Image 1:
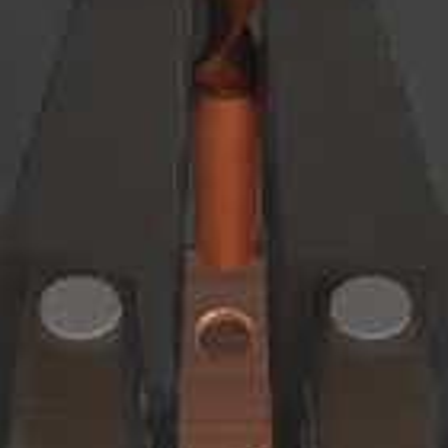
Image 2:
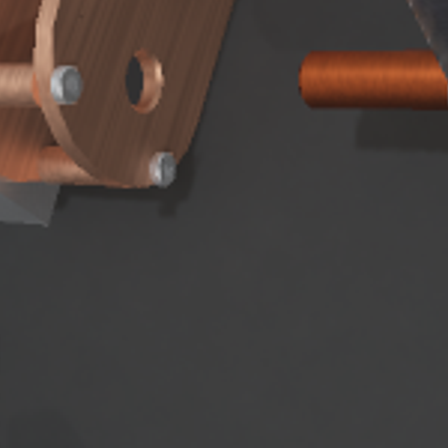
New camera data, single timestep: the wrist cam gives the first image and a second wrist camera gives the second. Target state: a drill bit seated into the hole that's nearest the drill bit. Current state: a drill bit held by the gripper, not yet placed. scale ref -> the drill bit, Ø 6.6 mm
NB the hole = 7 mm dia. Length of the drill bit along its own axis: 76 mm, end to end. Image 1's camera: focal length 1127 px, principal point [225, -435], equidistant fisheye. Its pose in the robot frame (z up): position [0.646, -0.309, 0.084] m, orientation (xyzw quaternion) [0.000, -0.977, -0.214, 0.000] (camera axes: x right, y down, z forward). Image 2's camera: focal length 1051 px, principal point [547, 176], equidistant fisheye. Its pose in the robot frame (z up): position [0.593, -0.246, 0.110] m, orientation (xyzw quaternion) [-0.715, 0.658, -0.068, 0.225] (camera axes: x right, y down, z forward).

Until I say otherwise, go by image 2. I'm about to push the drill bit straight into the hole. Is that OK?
Yes. It's lined up and straight, so guide it straight in.
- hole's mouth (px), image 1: [225, 334]
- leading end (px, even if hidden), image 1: [224, 249]
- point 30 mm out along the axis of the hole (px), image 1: [225, 219]
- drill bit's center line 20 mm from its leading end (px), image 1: [225, 154]
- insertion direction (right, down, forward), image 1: [0.00, 0.91, 0.42]
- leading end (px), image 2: [308, 79]
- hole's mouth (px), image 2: [144, 81]
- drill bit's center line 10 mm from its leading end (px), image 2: [388, 79]
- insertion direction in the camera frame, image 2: [-0.97, -0.03, 0.23]
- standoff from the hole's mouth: 23.2 mm
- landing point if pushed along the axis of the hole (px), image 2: [144, 80]
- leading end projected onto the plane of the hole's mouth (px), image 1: [225, 334]
